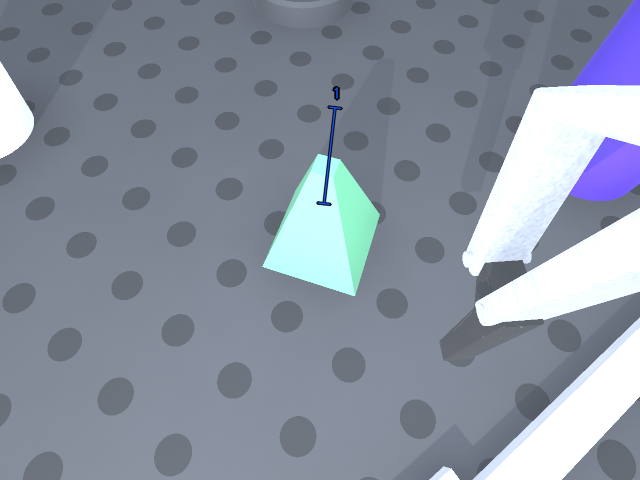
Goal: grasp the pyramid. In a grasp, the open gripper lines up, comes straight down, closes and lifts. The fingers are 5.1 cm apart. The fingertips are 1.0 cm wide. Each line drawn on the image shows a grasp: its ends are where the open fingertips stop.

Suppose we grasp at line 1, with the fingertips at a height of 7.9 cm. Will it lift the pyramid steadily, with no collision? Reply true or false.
false
